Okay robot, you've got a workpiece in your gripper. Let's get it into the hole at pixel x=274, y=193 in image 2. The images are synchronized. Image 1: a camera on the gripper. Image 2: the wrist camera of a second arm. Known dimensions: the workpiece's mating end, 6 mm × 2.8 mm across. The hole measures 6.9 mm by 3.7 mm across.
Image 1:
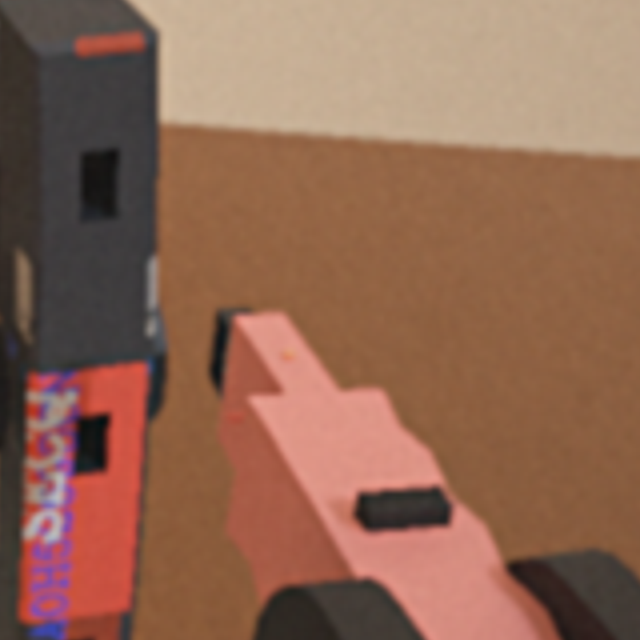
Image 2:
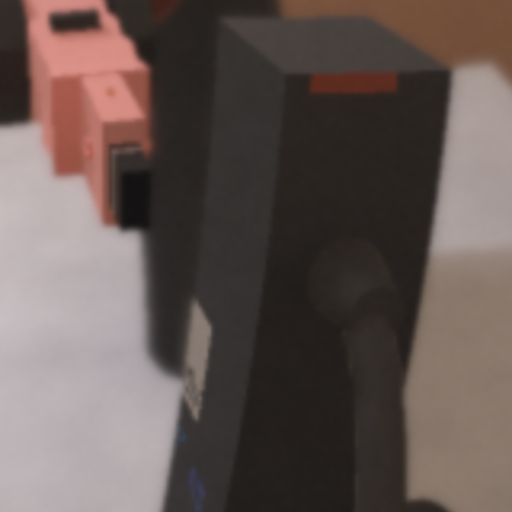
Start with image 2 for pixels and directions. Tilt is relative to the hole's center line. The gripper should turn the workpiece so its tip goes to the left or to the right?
So the tip goes to the right.

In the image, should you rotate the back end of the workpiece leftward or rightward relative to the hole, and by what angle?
Leftward, 2.1°

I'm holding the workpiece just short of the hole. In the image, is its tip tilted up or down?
Down

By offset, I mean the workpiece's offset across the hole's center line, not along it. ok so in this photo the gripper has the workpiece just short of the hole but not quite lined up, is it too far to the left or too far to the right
too far to the left

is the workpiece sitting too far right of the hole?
no

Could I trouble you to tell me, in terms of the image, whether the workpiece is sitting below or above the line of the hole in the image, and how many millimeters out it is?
Below, 7.6 mm

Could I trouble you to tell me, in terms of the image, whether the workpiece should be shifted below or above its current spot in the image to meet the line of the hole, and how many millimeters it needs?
Above, 7.6 mm
